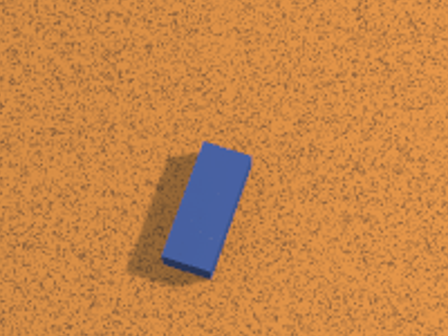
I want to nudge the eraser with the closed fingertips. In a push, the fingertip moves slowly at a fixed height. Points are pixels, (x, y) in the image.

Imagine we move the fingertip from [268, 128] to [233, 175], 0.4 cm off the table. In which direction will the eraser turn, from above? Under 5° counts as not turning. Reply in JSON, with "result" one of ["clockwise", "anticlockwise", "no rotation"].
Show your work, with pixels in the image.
In the image, it goes mostly down.
The center of mass is at [207, 210].
The push's line passes through the center of mass.
Pushing down, through the center of mass, slides it with almost no turn.
Answer: {"result": "no rotation"}
